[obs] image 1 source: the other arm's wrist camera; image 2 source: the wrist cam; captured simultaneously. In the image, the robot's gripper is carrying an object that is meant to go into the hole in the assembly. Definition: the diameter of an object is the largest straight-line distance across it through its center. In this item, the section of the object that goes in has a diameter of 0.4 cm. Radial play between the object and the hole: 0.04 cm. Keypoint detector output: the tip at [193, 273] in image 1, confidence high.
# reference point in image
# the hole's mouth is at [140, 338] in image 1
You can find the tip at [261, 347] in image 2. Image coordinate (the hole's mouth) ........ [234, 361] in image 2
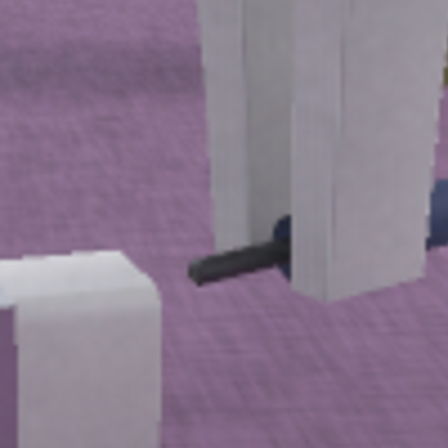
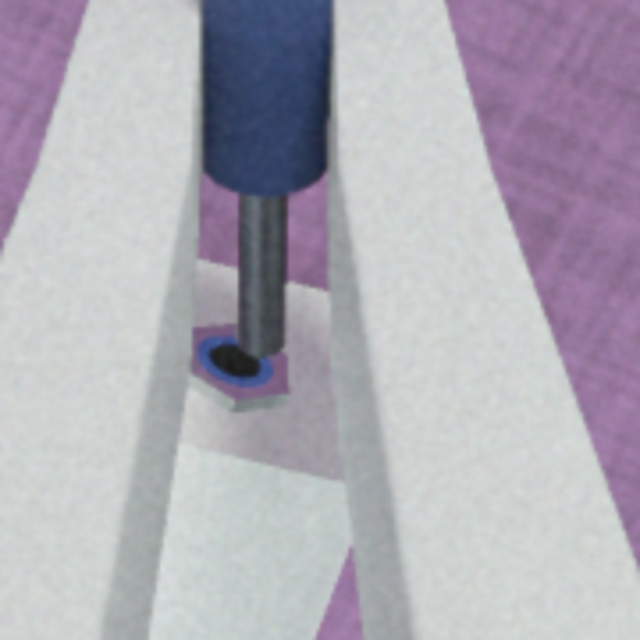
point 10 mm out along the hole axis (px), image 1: [205, 332]
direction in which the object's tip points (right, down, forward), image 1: [-0.85, 0.28, -0.45]
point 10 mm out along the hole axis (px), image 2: [268, 266]
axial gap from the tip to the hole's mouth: 8.0 mm
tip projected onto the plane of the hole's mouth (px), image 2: [233, 426]
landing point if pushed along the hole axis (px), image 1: [140, 278]

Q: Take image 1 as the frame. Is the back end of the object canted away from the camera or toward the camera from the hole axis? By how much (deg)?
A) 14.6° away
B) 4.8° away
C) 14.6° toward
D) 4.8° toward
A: A

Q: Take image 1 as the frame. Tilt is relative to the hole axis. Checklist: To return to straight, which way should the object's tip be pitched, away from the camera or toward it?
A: The tip should be pitched 14.6° away from the camera.

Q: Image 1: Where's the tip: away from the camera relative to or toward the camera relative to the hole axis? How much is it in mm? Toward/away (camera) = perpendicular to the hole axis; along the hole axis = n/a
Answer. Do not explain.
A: toward, 2.8 mm

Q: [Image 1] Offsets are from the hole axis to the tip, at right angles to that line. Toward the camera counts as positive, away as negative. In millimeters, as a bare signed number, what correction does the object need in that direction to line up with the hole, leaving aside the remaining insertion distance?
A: -2.8

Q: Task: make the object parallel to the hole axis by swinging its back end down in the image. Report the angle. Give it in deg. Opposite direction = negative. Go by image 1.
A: 7.2

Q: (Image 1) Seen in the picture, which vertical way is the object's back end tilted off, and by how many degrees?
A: Up, 7.2°

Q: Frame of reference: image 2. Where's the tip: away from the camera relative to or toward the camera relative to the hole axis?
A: toward
